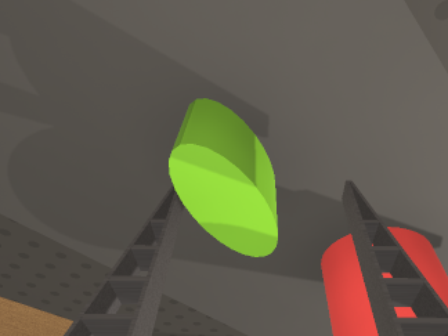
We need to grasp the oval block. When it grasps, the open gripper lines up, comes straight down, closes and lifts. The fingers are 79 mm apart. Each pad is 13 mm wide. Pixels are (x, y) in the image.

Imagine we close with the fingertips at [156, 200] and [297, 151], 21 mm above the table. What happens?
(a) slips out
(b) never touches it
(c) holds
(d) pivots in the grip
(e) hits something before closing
c
